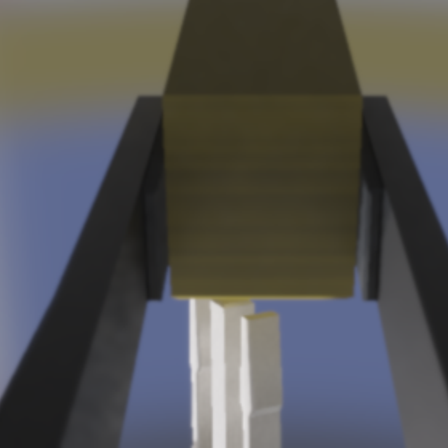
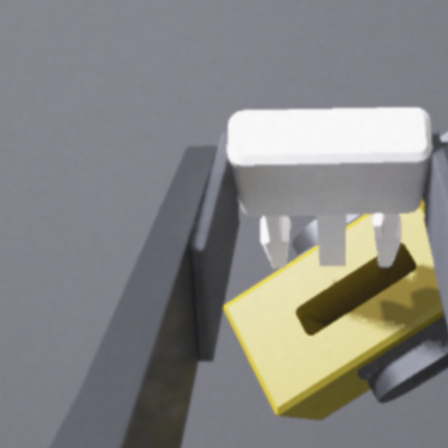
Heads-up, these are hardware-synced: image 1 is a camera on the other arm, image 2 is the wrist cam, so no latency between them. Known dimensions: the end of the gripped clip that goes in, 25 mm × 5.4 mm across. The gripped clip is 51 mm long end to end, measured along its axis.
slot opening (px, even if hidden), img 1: [261, 227]
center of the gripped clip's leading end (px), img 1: [232, 298]
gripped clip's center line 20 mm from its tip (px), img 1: [234, 420]
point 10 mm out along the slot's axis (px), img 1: [261, 281]
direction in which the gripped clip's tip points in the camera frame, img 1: [-0.01, -1.00, -0.04]
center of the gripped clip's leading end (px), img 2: [332, 253]
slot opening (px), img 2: [355, 289]
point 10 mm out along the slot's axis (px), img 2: [341, 280]
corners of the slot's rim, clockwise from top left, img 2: [292, 309], [402, 239], [419, 267], [308, 339]
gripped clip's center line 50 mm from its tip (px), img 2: [330, 137]
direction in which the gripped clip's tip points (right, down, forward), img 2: [0.00, 0.47, 0.89]
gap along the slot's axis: 12.4 mm
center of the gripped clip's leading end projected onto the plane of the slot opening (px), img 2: [349, 265]
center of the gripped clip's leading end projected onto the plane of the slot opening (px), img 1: [231, 231]
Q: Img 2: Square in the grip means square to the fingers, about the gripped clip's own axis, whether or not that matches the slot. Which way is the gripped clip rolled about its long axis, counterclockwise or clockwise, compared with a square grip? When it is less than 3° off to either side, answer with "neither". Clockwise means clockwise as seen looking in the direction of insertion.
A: neither
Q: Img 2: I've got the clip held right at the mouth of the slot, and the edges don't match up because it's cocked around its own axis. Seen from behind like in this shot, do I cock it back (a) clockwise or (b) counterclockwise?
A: b
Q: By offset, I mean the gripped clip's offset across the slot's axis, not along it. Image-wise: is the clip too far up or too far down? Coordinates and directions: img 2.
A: Too far up
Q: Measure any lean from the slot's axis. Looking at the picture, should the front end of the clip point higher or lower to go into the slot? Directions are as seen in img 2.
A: higher
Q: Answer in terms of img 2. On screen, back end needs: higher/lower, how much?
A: Lower, 8°
